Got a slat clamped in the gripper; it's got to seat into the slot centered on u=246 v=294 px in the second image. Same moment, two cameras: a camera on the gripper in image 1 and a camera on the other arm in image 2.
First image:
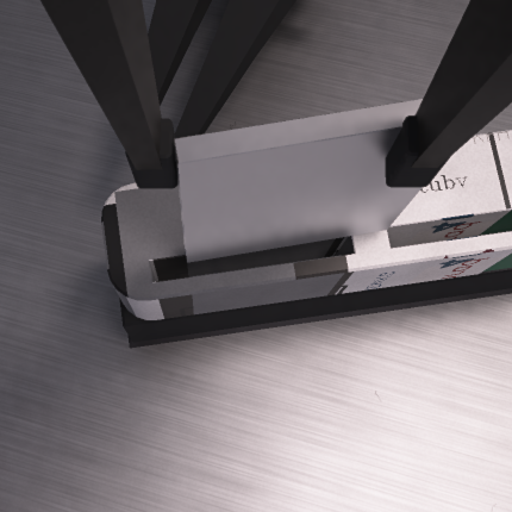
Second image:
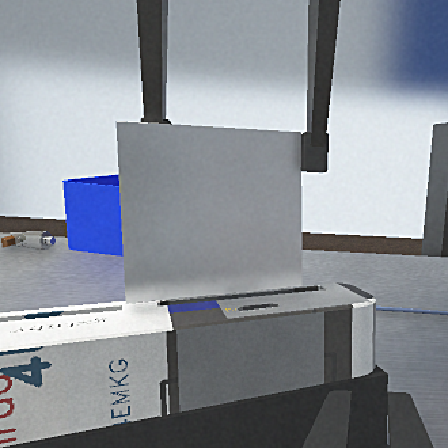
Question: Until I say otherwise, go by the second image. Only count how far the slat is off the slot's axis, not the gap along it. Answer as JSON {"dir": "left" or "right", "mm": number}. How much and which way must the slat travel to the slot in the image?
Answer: {"dir": "right", "mm": 10.0}

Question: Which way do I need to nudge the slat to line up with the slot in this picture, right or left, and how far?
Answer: Right, 10.0 mm

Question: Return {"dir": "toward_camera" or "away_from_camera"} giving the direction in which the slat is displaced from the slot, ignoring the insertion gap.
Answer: {"dir": "toward_camera"}

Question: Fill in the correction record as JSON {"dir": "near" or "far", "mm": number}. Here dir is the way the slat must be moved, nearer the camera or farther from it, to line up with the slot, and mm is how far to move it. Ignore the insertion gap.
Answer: {"dir": "far", "mm": 5.5}
